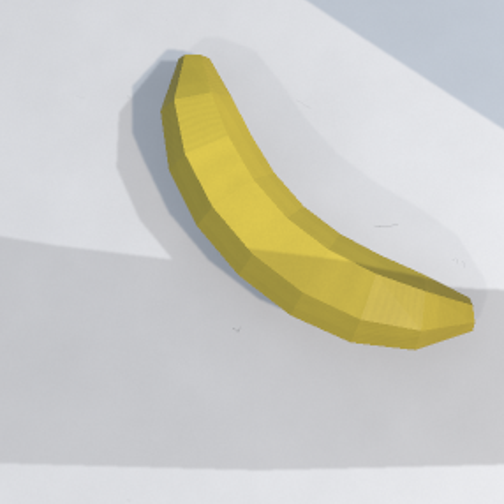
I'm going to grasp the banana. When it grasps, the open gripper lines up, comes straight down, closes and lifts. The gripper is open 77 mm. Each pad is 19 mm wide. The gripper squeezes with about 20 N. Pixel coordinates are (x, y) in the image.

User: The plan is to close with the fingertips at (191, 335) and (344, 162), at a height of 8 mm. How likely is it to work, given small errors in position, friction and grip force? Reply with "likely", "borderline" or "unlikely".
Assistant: likely
